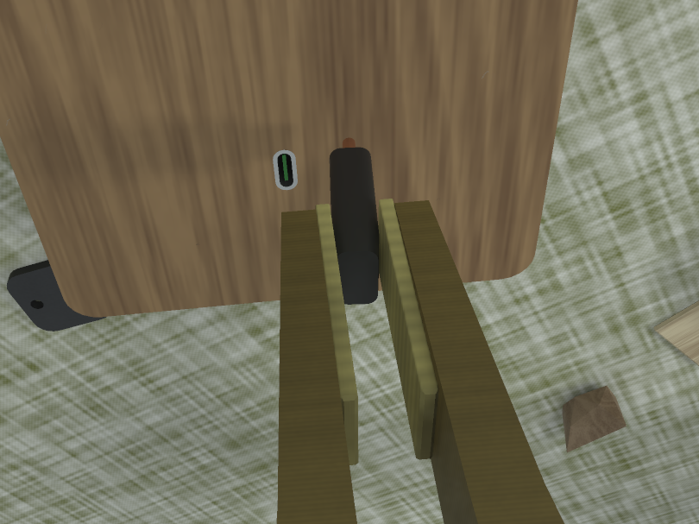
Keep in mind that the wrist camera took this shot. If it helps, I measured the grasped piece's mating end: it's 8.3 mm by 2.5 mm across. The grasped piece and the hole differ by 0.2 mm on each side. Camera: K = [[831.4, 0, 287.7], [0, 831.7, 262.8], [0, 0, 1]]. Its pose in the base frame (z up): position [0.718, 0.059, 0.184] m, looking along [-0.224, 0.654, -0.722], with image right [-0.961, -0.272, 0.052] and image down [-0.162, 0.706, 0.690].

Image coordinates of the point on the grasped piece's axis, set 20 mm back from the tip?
(353, 215)
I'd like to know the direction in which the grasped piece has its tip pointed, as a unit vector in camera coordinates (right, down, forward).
[0.02, -0.63, 0.78]
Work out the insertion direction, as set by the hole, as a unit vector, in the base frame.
[0.00, 0.00, -1.00]
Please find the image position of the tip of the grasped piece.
(349, 155)
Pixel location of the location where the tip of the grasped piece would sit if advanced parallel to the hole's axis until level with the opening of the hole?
(345, 134)
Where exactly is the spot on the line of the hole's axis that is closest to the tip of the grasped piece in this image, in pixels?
(287, 191)
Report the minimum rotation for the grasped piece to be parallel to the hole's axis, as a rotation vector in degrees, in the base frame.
[-3, -5, 0]
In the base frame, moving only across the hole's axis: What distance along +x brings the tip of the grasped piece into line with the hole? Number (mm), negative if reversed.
9.3
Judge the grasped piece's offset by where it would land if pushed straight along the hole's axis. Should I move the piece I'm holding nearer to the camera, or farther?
I should move it farther.
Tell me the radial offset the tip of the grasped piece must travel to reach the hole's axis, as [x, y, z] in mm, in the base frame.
[9.3, 11.6, 0.0]
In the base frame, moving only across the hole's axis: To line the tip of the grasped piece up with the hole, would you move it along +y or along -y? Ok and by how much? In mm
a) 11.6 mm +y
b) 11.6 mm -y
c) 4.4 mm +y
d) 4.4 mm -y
a
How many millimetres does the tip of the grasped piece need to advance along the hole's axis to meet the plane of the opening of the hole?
7.2 mm
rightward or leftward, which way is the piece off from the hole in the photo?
rightward
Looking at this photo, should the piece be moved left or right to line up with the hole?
It should be moved left.
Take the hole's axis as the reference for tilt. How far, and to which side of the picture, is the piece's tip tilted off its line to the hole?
3.6° to the right
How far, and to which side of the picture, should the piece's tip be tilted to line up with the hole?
3.6° to the left
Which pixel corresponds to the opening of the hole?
(285, 170)
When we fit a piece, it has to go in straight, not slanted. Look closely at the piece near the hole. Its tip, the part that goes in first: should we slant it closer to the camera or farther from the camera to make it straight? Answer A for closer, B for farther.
A
